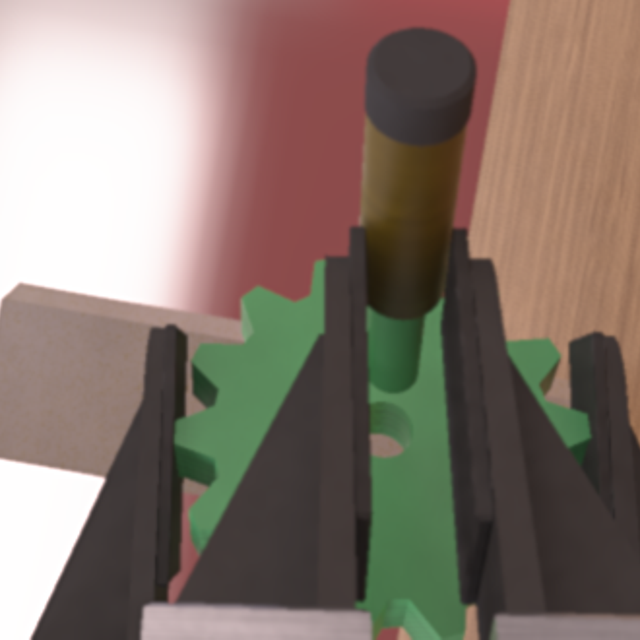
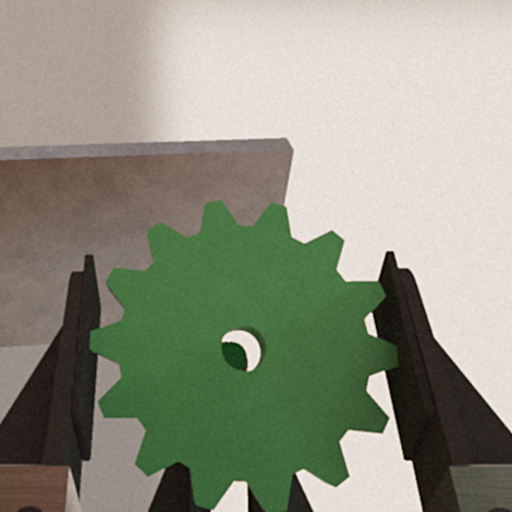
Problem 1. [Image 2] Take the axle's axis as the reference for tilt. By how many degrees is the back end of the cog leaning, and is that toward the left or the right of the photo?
2°, toward the right.

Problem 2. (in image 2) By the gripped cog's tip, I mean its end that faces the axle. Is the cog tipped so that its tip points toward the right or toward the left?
Its tip points toward the left.

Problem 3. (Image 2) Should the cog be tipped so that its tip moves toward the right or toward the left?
Its tip should move toward the right.
